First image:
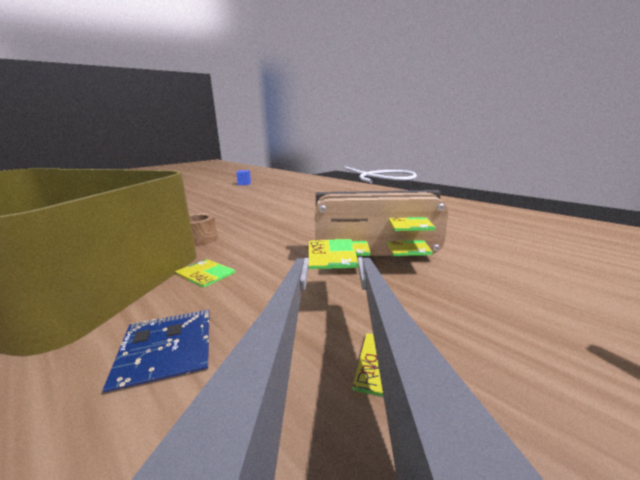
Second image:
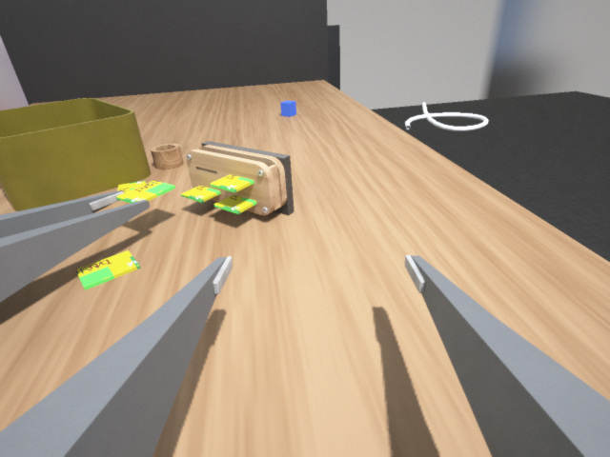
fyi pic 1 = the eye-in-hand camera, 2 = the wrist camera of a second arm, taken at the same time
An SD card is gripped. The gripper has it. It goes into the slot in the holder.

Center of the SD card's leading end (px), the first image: (330, 241)
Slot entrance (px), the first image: (349, 220)
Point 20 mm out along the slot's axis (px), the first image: (351, 230)
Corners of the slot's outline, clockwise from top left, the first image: (330, 218), (368, 218), (367, 221), (330, 222)
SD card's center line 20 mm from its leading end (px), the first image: (332, 256)
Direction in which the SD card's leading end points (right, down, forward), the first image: [-0.02, -0.37, 0.93]
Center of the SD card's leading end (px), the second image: (164, 184)
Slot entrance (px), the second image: (206, 170)
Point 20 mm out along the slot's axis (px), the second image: (185, 178)
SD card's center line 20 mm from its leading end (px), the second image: (141, 194)
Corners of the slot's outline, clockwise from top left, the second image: (195, 166), (216, 171), (217, 174), (196, 169)
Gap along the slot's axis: 30.2 mm
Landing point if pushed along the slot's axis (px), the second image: (196, 171)
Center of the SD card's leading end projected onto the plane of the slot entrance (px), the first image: (330, 224)

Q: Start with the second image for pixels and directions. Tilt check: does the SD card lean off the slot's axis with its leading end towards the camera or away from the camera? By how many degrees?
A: 3° away

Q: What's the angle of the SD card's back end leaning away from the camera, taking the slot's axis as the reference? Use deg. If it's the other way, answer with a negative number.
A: -3

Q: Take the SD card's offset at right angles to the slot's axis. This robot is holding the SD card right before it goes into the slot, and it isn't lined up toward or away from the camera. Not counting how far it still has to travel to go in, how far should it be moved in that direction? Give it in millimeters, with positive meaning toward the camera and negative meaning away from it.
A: +12.8 mm

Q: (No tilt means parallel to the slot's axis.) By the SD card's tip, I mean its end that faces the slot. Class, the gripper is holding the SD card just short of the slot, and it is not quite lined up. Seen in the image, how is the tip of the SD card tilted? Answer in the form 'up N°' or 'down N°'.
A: up 2°

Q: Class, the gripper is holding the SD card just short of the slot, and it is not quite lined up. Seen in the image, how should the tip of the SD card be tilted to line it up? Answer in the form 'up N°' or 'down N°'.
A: down 2°

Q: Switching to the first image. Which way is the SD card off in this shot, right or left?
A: It's off to the left.

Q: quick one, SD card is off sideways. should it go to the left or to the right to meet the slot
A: to the right
